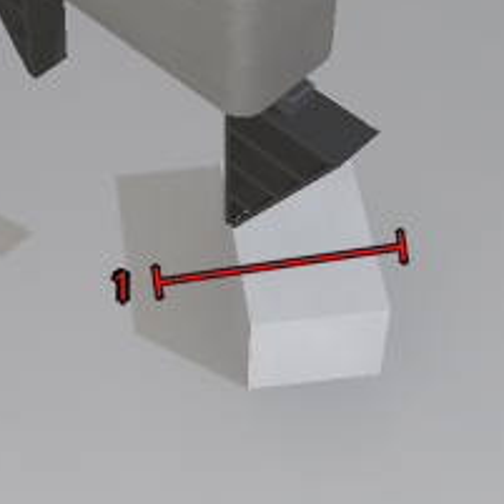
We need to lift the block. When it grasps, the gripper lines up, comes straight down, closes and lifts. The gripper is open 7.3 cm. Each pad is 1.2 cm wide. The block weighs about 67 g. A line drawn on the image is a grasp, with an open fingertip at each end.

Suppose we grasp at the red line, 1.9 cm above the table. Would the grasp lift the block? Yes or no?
Yes
